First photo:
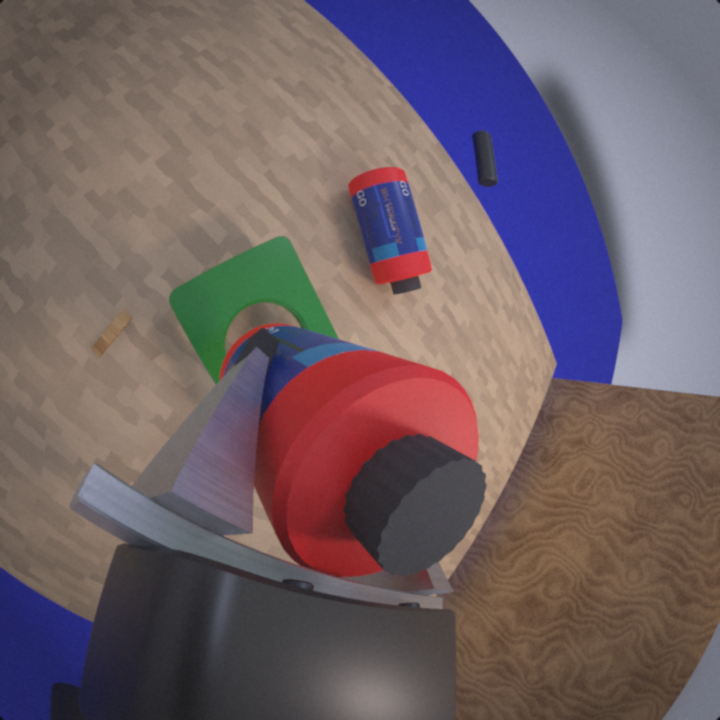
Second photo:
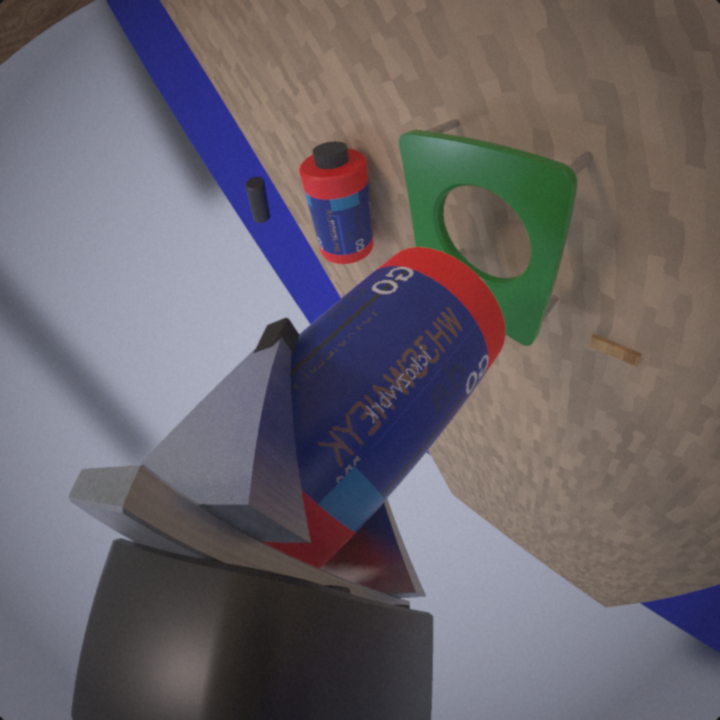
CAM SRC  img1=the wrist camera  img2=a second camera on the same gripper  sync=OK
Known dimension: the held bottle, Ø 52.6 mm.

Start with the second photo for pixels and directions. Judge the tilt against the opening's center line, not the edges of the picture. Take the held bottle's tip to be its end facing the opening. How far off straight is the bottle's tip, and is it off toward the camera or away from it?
7°, away from the camera
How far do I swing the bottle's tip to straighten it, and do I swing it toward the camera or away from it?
7°, toward the camera
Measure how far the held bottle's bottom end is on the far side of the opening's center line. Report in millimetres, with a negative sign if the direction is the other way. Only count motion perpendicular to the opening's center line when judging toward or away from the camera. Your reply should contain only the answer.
-15.2
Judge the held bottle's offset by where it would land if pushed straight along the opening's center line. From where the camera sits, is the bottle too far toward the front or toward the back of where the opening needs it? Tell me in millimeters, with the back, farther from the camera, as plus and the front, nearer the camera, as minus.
-15.2 mm
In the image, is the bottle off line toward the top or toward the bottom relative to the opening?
Toward the bottom
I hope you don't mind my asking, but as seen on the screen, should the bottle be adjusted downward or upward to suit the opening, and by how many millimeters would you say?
Upward, 11.6 mm
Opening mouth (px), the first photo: x=268, y=345
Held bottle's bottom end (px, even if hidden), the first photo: x=275, y=379
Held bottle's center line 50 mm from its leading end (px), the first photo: x=315, y=417
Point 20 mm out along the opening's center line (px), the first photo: x=278, y=346
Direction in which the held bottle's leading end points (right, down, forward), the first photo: [-0.50, -0.19, 0.85]
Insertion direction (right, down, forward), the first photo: [-0.54, -0.07, 0.84]
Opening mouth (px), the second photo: x=479, y=238
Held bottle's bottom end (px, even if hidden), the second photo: x=443, y=308
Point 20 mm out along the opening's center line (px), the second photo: x=456, y=258
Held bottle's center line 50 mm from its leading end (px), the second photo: x=351, y=405
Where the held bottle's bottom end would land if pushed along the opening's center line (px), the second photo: x=512, y=242
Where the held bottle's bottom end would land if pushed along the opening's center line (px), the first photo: x=249, y=369
